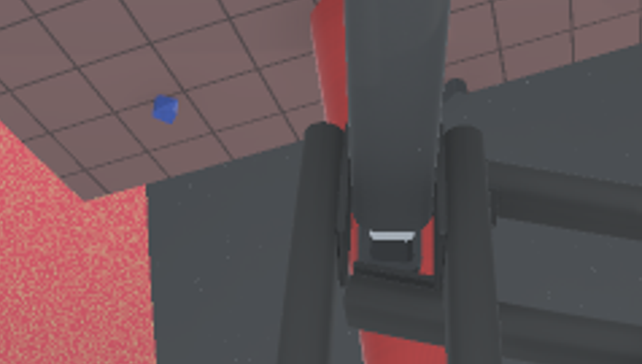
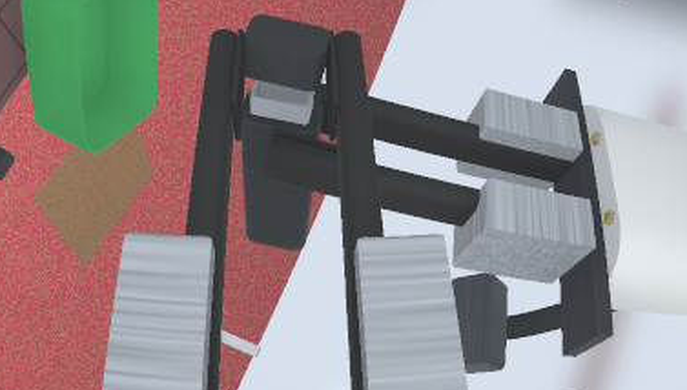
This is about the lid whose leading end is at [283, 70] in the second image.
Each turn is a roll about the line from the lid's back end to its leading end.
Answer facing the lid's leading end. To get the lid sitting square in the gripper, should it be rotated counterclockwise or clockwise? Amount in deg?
12.8 degrees clockwise

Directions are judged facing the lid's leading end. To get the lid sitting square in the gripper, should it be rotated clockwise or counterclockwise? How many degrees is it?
12.8 degrees clockwise

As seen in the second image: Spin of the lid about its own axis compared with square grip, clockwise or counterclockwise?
clockwise

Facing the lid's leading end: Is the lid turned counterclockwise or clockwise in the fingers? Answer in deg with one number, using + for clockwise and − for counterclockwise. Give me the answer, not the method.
-12.8
